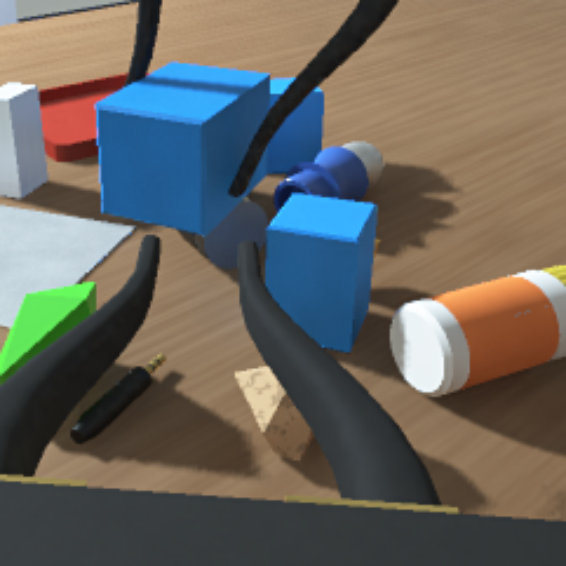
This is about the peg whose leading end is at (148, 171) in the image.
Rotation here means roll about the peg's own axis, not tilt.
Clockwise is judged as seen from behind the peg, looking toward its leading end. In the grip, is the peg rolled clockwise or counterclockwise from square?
Clockwise
